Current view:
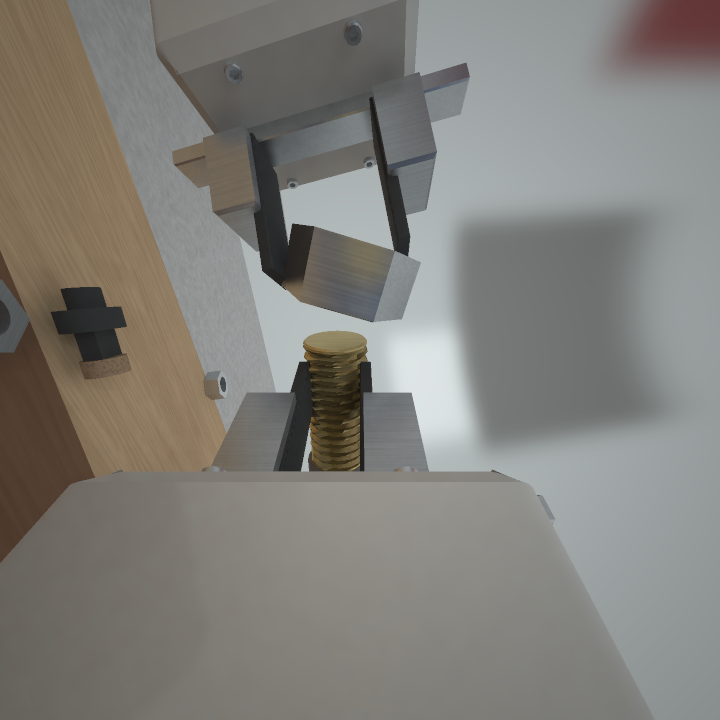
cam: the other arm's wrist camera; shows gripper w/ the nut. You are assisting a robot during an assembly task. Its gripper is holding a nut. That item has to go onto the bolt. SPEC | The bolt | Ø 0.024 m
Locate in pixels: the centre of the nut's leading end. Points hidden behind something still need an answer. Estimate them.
(342, 303)

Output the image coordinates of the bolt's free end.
(335, 339)

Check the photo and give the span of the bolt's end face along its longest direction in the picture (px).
60

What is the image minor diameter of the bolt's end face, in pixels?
19

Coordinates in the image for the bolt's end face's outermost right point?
(365, 338)

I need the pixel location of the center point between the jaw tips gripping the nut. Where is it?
(339, 266)

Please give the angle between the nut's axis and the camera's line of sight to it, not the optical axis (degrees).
81

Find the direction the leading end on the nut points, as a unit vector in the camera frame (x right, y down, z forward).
[-0.27, 0.90, 0.33]

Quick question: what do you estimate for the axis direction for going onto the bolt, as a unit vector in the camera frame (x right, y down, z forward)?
[0.00, 0.93, 0.38]

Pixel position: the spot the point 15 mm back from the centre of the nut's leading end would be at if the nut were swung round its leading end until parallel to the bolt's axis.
(341, 258)

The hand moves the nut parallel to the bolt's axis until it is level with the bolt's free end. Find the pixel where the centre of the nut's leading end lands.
(343, 336)

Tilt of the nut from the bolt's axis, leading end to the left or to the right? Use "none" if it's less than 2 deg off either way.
Left

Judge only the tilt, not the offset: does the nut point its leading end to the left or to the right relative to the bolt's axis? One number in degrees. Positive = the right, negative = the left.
-16
